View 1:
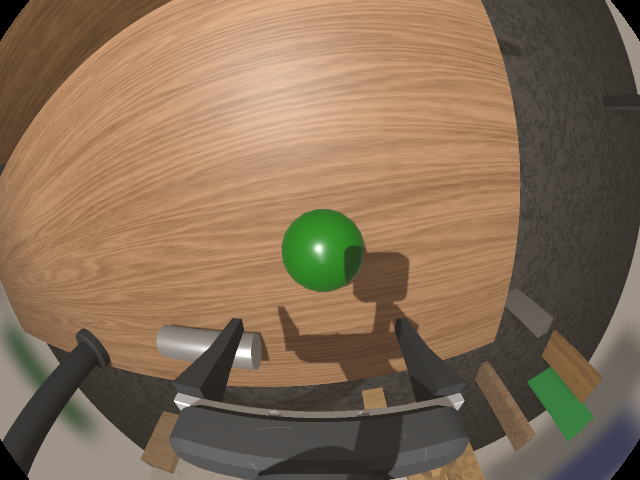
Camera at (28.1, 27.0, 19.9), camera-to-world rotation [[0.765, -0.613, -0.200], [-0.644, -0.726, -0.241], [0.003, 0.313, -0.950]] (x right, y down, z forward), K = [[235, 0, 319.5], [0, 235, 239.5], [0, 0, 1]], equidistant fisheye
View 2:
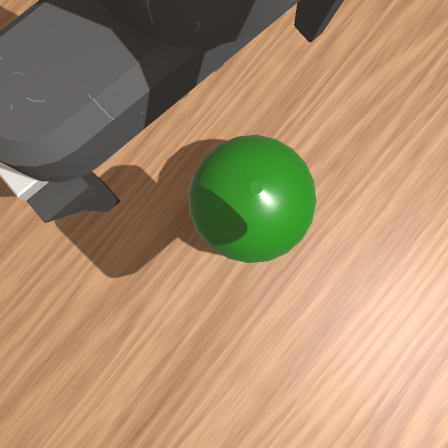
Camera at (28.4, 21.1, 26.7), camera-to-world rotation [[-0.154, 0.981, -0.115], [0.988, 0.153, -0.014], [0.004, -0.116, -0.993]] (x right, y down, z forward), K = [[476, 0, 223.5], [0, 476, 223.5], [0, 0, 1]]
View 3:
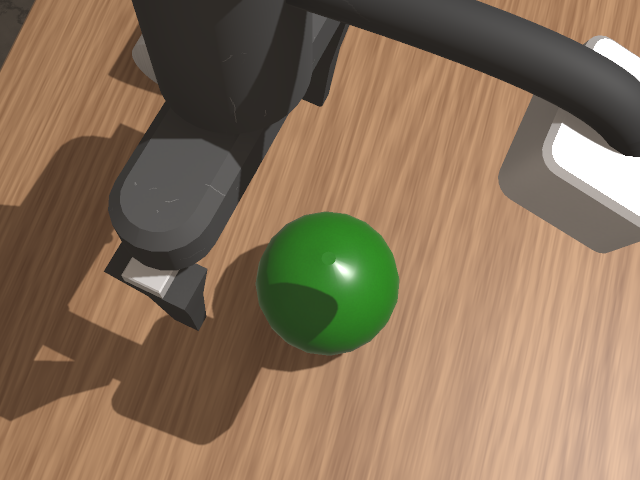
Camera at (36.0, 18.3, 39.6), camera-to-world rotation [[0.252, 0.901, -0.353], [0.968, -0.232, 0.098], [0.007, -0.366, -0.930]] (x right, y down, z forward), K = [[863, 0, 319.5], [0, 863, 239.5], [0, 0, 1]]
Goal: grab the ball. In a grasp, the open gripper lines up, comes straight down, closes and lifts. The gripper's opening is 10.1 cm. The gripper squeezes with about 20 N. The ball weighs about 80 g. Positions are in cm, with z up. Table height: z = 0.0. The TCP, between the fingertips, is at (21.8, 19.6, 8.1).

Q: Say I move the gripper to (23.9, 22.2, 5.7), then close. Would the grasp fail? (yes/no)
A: yes

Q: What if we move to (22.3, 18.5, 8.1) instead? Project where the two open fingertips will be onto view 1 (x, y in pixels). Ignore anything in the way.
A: (259, 331) and (408, 328)

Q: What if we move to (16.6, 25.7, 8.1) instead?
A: (145, 297) and (271, 309)
